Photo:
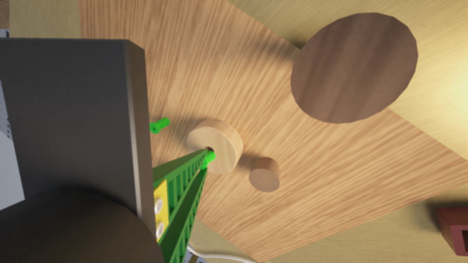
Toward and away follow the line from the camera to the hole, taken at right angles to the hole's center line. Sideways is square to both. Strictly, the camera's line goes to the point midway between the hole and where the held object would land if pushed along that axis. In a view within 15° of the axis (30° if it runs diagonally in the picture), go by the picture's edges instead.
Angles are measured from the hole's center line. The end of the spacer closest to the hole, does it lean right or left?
It leans right.
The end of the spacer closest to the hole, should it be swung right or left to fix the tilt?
It should be swung left.
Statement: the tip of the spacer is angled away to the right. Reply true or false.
true
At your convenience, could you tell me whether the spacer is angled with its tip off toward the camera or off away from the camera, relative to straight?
Away
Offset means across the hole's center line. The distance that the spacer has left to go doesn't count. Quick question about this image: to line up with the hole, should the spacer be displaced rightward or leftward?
It should be displaced leftward.
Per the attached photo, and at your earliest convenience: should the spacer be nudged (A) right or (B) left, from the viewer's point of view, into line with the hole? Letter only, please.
B
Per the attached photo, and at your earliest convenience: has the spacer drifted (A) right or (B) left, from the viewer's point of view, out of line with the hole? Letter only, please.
A
